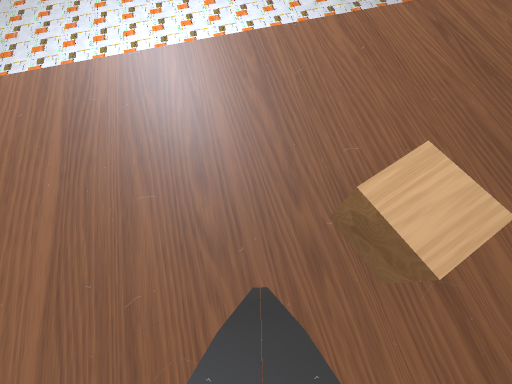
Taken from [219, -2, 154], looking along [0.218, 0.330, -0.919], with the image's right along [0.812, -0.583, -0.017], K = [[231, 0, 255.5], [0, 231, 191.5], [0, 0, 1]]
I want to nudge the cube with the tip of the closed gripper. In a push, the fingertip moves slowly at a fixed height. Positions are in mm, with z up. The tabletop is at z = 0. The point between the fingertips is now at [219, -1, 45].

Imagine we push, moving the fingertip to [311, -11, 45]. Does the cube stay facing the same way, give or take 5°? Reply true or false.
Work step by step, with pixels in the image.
The push goes from [260, 290] to [418, 191].
In the image, it goes mostly right.
The center of mass is at [403, 217]. Projected to the push's height, it's at [426, 205].
The push's line passes above the center of mass.
Pushing right, above the center of mass, turns it clockwise.
Answer: false

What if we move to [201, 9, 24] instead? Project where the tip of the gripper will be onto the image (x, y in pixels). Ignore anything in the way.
[219, 294]

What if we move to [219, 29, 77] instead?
[209, 213]

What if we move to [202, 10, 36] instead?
[217, 291]

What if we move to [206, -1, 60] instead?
[232, 312]

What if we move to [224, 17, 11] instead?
[248, 258]
